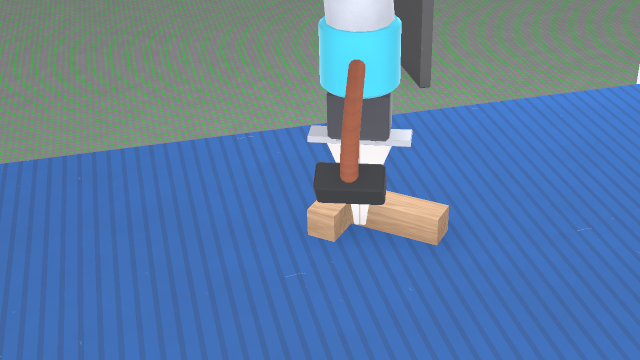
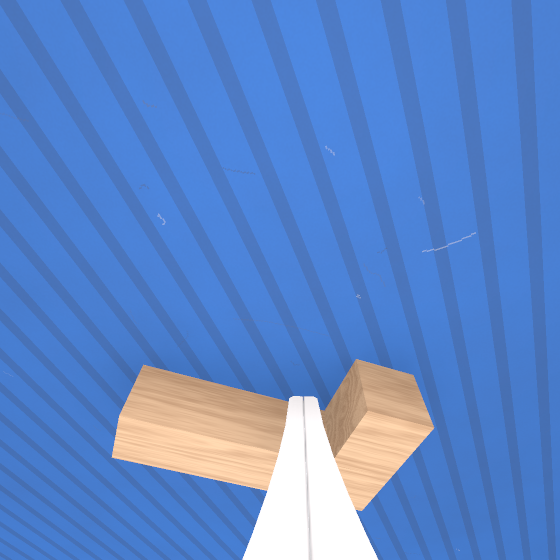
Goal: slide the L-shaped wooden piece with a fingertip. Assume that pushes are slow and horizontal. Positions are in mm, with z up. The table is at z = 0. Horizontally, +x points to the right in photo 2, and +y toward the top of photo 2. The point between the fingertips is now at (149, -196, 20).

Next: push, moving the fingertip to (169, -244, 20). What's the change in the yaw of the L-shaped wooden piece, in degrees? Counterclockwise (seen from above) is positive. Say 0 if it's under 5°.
-22

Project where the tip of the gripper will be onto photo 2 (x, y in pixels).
(343, 472)
